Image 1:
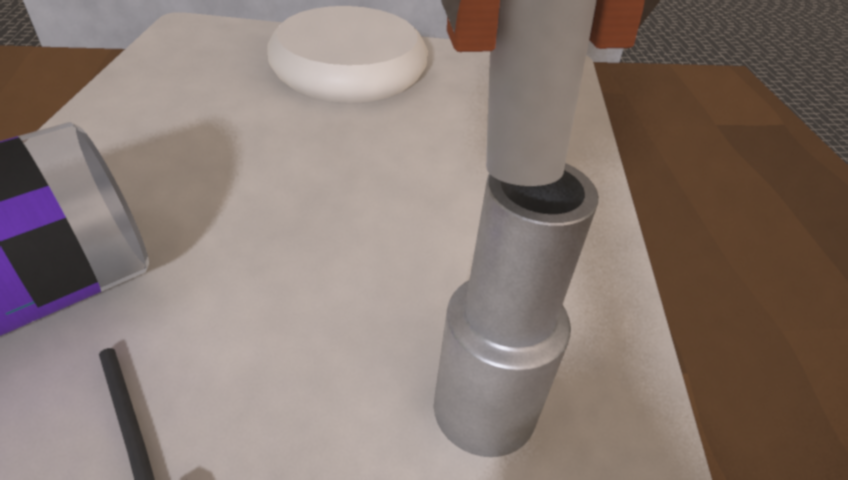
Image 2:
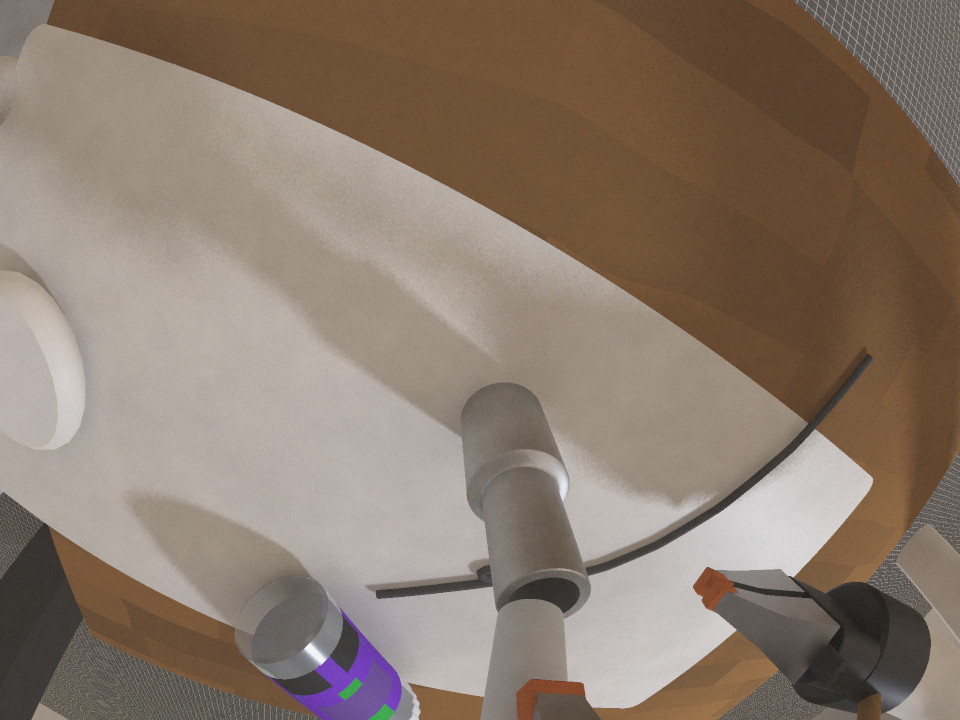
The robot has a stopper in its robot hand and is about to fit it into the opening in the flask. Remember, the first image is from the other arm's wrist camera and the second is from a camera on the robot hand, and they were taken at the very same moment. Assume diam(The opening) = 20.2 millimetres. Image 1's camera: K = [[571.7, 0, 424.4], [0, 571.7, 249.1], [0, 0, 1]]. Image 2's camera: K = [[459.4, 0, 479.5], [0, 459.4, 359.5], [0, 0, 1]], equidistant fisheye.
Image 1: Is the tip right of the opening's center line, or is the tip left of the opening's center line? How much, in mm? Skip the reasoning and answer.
left, 5.2 mm
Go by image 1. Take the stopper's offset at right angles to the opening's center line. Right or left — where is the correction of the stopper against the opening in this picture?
Right
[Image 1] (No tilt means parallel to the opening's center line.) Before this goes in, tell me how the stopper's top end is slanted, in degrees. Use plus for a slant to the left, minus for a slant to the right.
+6°
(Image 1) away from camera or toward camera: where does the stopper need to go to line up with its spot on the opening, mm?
toward camera, 1.0 mm
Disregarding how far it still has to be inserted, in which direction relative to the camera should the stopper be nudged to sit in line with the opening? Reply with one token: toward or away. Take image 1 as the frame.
toward
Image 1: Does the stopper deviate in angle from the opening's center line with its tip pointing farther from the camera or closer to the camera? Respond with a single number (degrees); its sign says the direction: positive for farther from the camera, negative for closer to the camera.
-9
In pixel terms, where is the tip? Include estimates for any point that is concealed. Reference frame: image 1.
(524, 168)
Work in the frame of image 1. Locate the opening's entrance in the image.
(542, 187)
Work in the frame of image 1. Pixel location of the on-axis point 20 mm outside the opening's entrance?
(562, 113)
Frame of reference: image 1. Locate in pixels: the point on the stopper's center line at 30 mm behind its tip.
(539, 37)
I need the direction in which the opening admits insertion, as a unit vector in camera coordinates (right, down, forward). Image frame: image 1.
[-0.07, 0.72, 0.69]
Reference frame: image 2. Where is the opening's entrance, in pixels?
(544, 600)
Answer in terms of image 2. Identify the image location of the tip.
(530, 618)
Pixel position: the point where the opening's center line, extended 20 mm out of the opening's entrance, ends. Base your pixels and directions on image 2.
(558, 660)
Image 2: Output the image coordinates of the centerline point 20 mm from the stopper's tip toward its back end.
(527, 680)
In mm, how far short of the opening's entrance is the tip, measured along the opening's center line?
3.5 mm
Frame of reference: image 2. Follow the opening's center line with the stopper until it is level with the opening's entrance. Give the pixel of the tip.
(528, 608)
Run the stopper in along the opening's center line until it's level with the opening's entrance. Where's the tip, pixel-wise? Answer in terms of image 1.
(521, 180)
